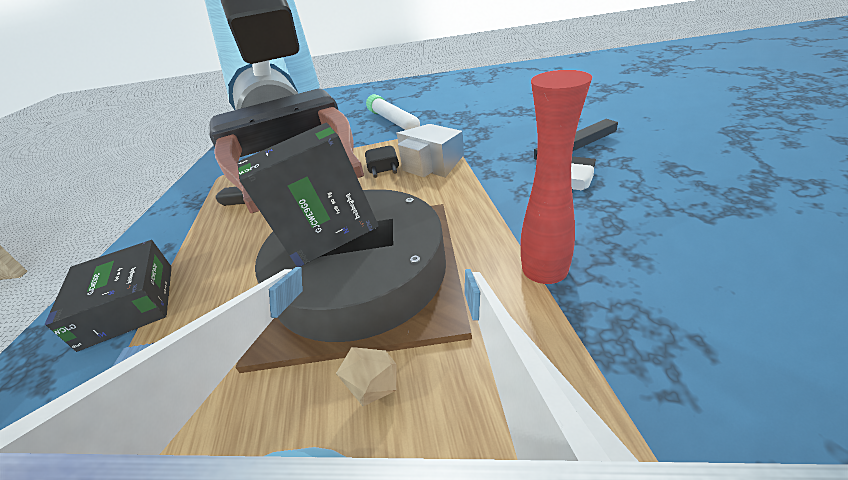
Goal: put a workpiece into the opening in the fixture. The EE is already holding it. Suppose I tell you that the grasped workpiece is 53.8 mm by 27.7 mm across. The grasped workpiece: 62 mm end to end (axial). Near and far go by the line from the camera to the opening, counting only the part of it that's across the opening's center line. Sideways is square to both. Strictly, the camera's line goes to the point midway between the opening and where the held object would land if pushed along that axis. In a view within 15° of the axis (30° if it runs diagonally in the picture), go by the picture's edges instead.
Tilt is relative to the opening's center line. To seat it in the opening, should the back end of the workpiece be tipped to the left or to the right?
right
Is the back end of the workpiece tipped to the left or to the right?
left
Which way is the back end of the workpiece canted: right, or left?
It's canted left.
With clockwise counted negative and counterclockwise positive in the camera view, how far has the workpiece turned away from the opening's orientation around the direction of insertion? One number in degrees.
+21°
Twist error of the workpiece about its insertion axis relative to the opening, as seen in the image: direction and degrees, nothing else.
counterclockwise 21°
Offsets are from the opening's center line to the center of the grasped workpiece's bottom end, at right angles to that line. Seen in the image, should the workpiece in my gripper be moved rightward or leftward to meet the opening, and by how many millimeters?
Rightward, 9.3 mm
